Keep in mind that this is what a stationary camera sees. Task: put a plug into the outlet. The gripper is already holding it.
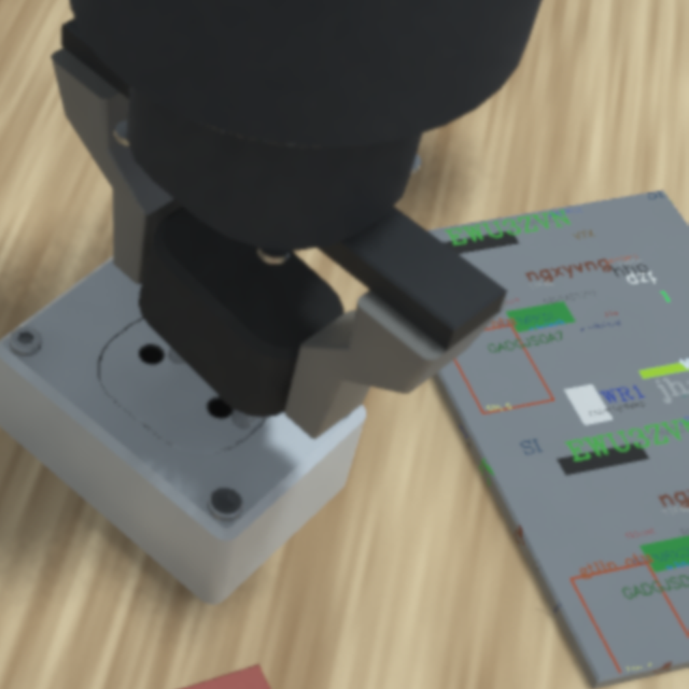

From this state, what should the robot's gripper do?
Tilt the plug's upper end 5° to the left and 3° away from the viewer, pivoting on its tip. Twist it 5° anticlockwise, as seen from its upper end. Move the plug 5 mm to the left and 4 mm away from the viewer. Then slide it straight in.
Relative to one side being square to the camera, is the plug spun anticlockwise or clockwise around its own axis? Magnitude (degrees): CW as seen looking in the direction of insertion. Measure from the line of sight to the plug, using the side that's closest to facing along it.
Clockwise, 31°
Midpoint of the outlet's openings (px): (185, 380)
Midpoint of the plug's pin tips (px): (209, 388)
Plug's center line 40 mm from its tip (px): (249, 270)
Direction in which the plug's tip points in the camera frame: [-0.08, 0.61, 0.79]
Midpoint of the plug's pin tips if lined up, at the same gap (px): (187, 369)
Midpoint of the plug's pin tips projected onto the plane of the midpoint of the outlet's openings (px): (207, 399)
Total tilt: 6°
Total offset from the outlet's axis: 6 mm
